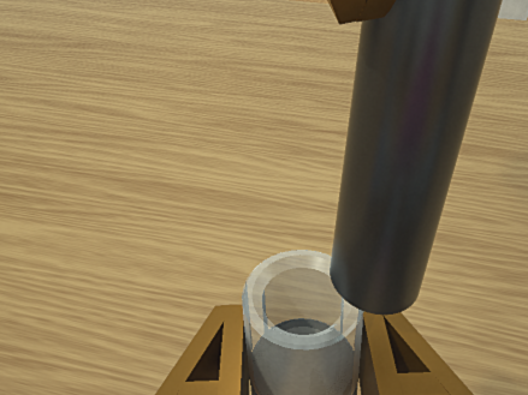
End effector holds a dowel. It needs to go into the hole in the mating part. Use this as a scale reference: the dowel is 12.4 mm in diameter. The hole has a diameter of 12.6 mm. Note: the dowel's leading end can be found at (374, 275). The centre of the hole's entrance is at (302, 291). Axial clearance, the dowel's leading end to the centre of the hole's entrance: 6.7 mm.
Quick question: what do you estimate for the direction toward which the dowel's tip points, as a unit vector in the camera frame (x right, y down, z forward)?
[-0.03, 0.87, 0.50]

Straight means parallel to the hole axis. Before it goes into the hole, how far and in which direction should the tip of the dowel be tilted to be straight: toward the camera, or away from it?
2° toward the camera

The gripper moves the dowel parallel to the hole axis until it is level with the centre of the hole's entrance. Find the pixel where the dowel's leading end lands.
(371, 308)

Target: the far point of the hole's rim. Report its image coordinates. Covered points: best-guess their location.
(306, 261)

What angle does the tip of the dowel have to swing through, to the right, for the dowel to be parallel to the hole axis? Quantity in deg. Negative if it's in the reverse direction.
4

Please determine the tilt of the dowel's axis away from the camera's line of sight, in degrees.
42 deg

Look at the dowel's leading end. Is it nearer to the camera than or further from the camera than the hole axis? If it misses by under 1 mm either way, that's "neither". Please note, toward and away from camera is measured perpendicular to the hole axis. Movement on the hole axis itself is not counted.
Nearer

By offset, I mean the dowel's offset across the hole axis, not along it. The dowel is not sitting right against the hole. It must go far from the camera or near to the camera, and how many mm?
Far from the camera, by 1.9 mm.

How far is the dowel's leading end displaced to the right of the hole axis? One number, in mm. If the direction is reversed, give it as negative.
10.2

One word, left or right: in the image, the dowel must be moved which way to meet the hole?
left

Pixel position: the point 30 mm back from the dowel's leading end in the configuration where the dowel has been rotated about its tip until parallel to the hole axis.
(391, 76)
